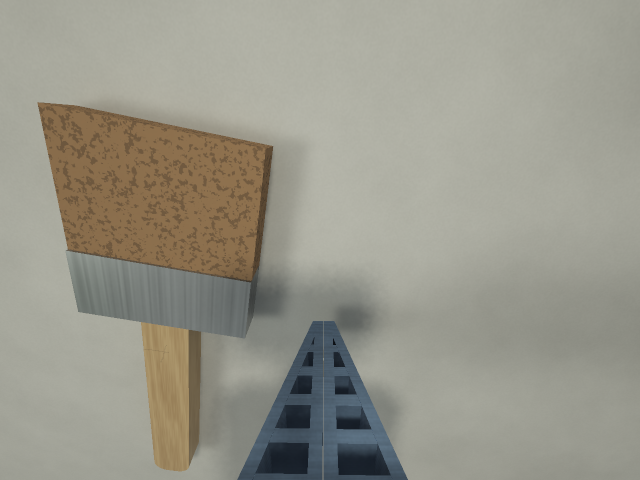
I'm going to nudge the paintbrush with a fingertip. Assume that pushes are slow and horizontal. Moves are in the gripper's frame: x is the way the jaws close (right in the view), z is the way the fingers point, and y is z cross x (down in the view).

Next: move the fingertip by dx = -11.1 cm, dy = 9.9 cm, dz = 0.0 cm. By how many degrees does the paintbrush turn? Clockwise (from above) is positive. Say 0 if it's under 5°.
15
